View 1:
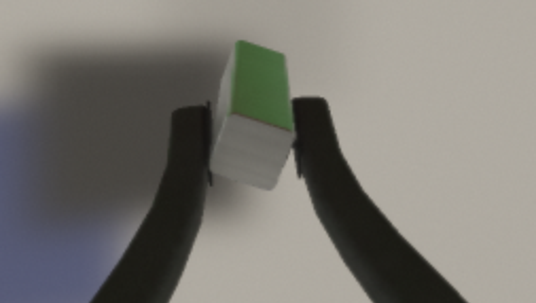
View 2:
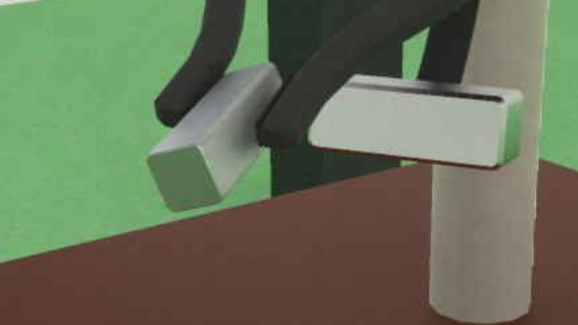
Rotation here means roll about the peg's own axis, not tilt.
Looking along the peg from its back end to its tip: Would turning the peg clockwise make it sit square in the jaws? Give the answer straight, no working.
no

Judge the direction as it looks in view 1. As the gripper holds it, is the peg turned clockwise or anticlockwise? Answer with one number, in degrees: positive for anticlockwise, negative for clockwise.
-23.2

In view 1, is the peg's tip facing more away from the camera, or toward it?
away
